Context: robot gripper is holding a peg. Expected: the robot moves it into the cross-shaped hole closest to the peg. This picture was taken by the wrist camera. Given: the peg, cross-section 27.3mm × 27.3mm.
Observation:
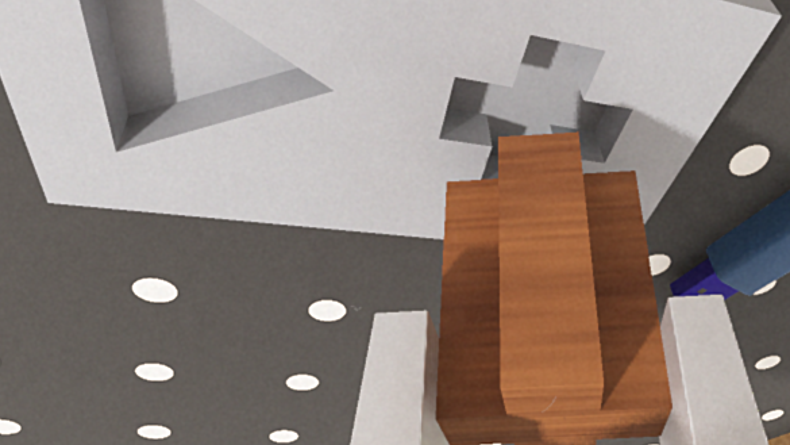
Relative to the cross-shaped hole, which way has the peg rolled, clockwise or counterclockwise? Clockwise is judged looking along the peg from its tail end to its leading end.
counterclockwise
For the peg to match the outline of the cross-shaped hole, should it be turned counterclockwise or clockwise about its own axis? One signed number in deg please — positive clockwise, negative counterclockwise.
21
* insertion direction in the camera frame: [-0.15, -0.80, 0.58]
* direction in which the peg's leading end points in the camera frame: [-0.03, -0.85, 0.52]
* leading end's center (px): [541, 199]
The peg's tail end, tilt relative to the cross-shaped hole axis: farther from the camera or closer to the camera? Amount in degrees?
farther, 4°
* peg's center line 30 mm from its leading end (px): [552, 385]
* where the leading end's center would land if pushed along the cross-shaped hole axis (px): [533, 160]
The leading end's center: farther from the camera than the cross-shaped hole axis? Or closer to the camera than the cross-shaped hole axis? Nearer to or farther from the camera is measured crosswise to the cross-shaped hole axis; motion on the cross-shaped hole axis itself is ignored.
farther
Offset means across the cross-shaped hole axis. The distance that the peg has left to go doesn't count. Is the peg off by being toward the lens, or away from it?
Away from the lens, 7 mm.
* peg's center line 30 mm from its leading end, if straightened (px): [581, 374]
